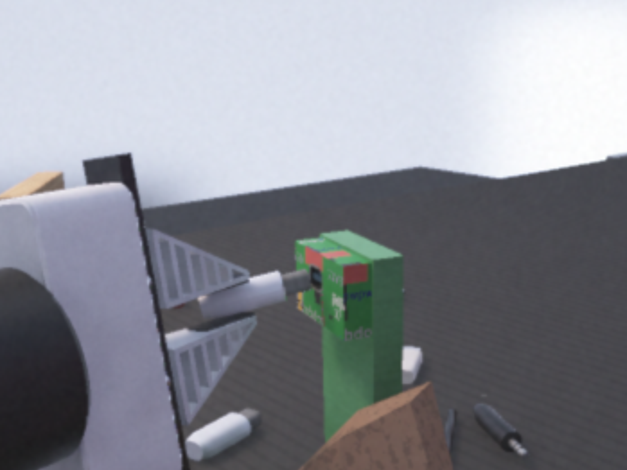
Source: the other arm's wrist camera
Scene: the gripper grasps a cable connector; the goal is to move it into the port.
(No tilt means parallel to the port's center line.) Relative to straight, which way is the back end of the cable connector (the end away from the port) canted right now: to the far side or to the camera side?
Far side
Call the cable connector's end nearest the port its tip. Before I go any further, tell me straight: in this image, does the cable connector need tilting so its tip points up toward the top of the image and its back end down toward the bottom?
No
